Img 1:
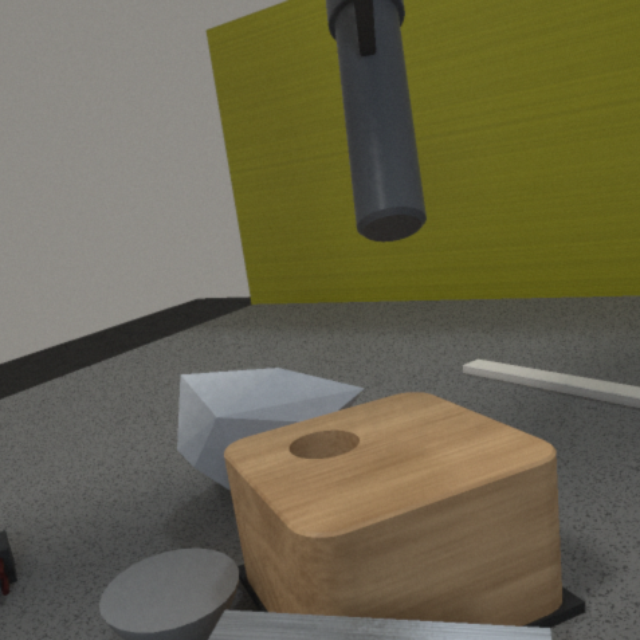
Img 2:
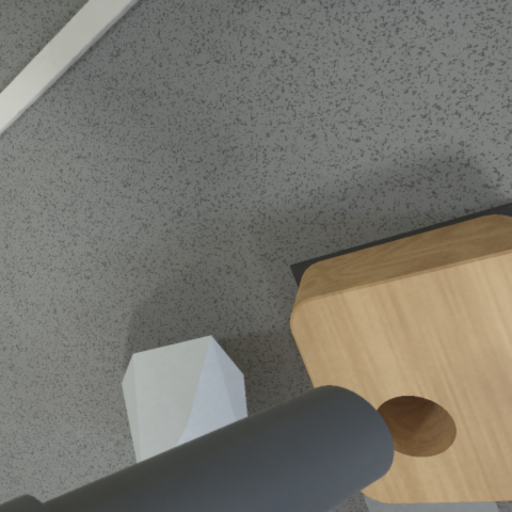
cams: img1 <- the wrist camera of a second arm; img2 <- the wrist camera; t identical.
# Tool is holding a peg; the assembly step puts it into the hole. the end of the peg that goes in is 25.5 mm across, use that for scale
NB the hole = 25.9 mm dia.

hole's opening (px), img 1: (324,443)
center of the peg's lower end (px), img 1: (392,228)
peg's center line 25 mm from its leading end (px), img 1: (384,168)
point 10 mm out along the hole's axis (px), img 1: (320,418)
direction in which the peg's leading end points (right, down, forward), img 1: [0.07, 0.97, -0.25]
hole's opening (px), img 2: (413,426)
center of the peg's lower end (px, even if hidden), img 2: (347,430)
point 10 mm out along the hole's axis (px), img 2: (416,441)
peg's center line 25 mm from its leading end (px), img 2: (287,461)
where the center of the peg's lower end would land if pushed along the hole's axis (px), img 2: (348,330)
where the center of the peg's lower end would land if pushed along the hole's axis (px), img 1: (410,408)

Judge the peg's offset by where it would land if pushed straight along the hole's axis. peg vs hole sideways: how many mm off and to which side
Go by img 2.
17.8 mm, left

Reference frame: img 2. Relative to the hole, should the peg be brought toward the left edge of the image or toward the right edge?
It should be brought toward the right edge.

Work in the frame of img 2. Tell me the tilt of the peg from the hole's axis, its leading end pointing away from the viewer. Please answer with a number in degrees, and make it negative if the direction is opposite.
9.0

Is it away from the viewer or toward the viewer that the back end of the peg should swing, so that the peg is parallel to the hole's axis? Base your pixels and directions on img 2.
away

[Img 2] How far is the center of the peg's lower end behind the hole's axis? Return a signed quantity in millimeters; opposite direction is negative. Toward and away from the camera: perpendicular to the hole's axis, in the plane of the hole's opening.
-39.2

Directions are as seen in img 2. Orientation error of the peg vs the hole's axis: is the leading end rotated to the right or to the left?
right

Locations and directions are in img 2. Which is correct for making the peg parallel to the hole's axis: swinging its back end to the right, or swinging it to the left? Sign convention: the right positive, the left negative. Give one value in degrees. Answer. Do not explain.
29.4

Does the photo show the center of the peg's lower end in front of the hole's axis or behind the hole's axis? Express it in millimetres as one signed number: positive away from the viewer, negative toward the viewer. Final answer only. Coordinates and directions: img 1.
26.4

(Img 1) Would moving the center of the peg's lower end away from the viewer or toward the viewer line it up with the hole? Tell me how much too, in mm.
toward, 26.4 mm

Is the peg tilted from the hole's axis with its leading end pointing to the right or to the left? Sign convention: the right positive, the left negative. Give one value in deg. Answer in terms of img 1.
-1.1

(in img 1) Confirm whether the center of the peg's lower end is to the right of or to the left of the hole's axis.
right

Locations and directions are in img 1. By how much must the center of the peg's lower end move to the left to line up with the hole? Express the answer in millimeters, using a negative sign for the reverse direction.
34.0
